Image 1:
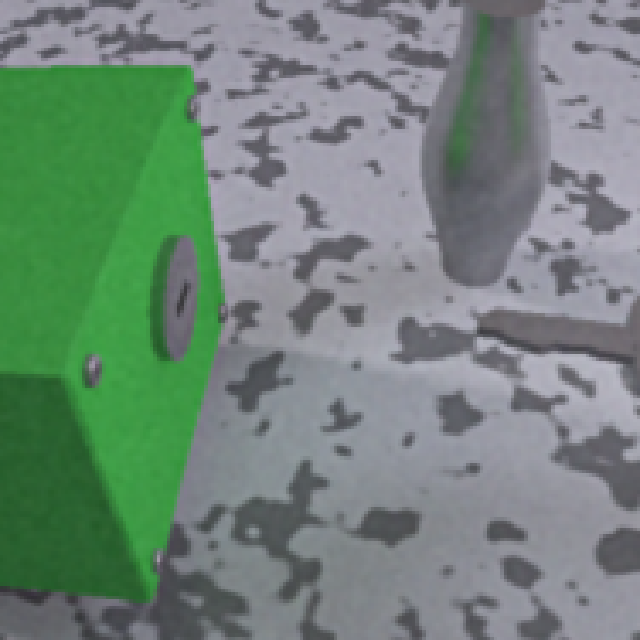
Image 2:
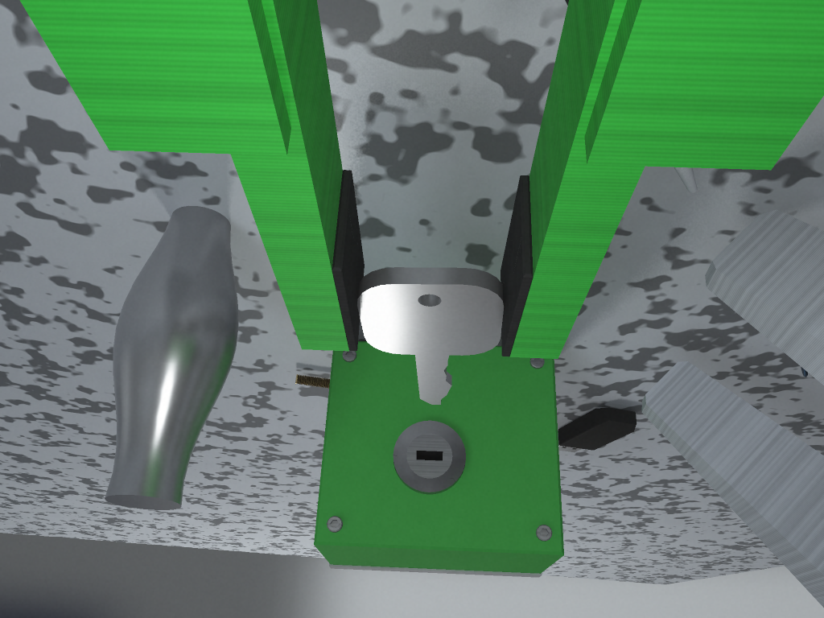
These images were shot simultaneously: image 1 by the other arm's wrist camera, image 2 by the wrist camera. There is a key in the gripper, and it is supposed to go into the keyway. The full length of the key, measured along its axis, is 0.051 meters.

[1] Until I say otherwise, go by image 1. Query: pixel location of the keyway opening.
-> (182, 298)

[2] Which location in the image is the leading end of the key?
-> (476, 326)

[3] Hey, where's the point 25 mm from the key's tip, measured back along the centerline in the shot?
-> (627, 346)

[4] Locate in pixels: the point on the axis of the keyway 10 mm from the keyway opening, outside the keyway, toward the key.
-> (242, 302)

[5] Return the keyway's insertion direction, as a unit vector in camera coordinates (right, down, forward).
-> [-0.99, -0.10, 0.05]

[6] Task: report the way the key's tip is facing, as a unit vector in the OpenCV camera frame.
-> [-0.99, -0.10, -0.04]

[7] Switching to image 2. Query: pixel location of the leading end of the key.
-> (436, 399)

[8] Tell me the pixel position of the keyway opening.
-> (429, 455)

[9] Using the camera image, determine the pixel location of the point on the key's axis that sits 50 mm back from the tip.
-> (429, 279)

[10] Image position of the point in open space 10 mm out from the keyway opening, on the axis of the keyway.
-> (430, 445)

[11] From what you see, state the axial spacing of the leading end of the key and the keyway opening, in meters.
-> 0.0480 m

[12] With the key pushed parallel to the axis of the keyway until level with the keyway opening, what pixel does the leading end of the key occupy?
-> (432, 455)

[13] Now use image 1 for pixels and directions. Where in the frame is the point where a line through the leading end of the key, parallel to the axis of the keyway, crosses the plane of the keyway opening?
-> (181, 302)

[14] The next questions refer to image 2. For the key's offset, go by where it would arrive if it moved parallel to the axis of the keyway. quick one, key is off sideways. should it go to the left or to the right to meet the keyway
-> to the left

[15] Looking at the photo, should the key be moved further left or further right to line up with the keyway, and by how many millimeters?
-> Further left, 0.9 mm

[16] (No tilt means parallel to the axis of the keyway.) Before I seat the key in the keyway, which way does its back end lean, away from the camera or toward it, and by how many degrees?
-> Away from the camera, by 4 degrees.

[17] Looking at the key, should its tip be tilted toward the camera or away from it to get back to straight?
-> away

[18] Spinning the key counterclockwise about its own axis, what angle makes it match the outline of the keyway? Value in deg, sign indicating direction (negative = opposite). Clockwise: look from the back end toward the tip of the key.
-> 0

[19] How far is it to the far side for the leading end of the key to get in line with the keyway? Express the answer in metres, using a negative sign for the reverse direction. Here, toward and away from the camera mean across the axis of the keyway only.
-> 0.0000

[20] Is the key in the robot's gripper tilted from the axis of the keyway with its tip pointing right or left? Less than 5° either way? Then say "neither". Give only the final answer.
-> neither

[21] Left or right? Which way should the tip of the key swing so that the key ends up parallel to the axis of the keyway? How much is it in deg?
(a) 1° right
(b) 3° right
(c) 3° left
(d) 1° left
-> c

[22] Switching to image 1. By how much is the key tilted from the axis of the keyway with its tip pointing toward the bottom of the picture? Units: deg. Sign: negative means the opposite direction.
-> -1

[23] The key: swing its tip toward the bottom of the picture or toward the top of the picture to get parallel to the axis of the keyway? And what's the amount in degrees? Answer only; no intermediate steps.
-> down, 1°
